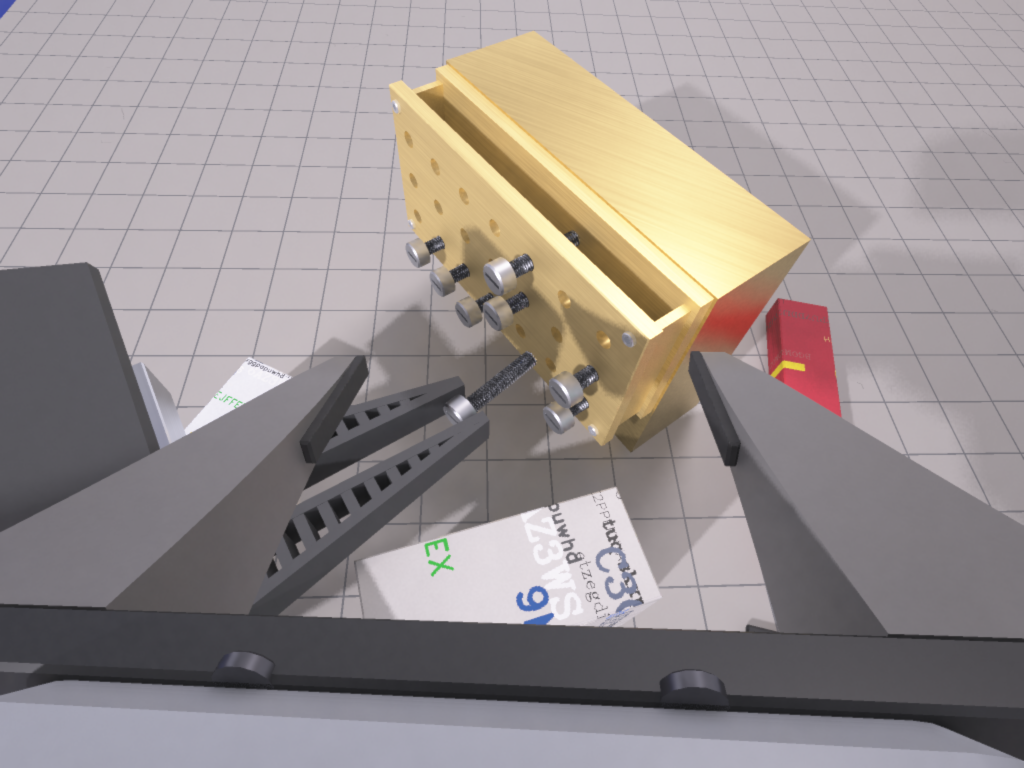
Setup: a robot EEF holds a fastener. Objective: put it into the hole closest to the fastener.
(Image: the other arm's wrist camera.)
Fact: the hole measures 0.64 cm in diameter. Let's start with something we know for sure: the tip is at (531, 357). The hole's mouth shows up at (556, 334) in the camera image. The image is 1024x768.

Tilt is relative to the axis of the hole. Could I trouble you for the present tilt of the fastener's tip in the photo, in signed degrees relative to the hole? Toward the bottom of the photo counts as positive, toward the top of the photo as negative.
-7°
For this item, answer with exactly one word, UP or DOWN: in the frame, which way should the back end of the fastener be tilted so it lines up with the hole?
UP
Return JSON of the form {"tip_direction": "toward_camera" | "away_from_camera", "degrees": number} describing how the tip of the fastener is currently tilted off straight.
{"tip_direction": "away_from_camera", "degrees": 3}
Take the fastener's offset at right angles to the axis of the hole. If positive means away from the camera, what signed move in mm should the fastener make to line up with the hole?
-1 mm
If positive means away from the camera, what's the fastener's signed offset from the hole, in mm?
+1 mm
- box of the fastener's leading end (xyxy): [525, 350, 537, 364]
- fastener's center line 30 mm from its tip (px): (465, 409)
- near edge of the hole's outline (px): (560, 332)
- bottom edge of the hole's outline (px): (561, 342)
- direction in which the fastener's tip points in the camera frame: [0.72, -0.58, 0.39]
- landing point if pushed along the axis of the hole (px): (558, 341)
